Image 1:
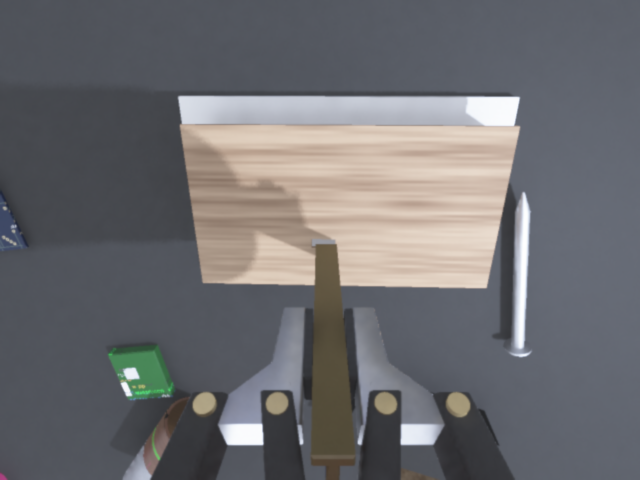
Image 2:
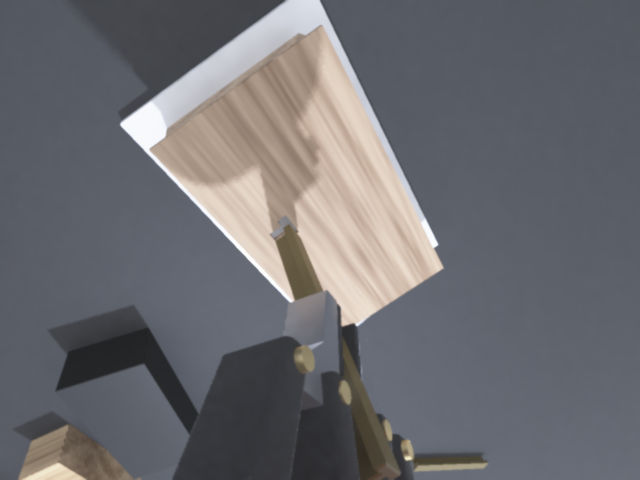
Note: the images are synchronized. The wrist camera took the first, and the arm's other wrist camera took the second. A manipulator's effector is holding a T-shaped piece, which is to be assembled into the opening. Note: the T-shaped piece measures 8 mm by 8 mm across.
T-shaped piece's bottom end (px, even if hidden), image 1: (326, 253)
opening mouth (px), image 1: (323, 250)
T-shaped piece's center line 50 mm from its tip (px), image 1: (328, 342)
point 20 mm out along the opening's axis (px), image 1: (321, 275)
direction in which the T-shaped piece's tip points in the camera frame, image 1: [0.00, -0.44, 0.90]
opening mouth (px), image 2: (282, 230)
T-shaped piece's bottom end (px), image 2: (285, 236)
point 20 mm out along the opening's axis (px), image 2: (294, 261)
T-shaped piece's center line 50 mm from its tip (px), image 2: (324, 340)
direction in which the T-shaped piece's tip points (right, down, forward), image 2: [-0.27, -0.55, 0.79]
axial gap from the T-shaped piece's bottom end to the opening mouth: 2.9 mm
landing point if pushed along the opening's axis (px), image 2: (284, 232)
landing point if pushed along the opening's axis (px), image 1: (326, 249)
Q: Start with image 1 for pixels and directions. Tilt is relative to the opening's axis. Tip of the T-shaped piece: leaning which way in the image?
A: Left
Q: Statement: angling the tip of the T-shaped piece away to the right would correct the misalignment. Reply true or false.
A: true
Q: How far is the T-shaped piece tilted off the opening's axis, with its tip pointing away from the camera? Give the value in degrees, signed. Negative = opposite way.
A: -1
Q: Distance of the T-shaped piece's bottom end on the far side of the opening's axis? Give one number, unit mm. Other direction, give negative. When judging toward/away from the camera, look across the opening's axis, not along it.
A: -0.2
